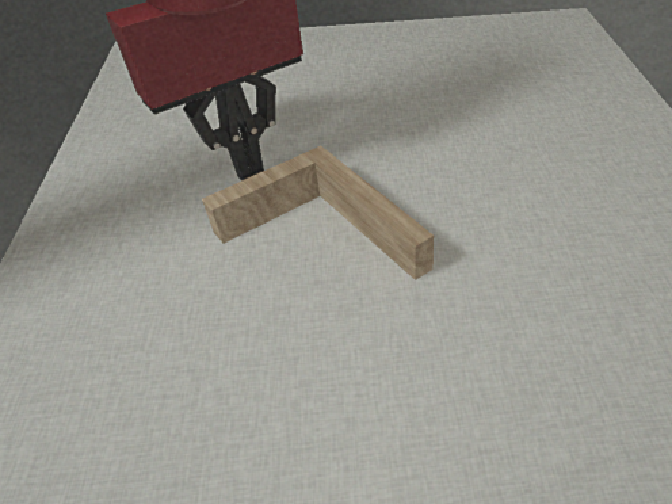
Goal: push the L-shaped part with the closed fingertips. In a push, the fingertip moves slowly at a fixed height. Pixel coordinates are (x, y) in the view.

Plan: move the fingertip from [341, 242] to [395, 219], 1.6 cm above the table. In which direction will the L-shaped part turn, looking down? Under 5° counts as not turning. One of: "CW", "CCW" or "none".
CCW
